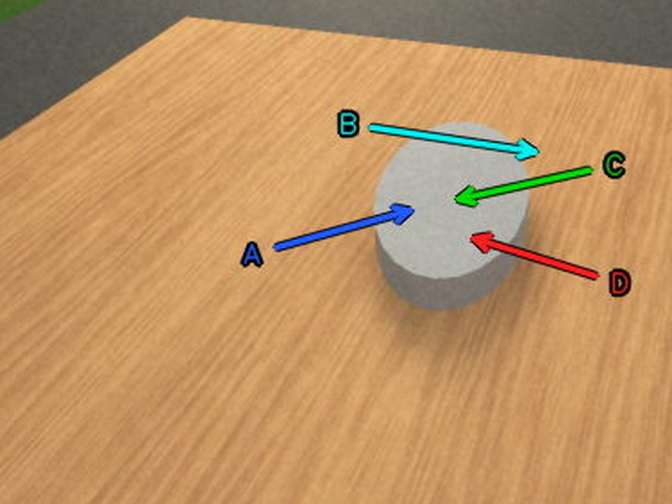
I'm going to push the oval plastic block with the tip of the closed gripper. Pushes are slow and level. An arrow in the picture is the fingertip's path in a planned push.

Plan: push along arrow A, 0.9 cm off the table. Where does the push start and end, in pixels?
From (276, 247) to (409, 210)

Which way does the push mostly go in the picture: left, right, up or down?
right

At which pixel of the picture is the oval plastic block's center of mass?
(452, 204)

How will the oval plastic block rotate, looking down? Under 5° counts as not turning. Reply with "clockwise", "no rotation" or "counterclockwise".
no rotation
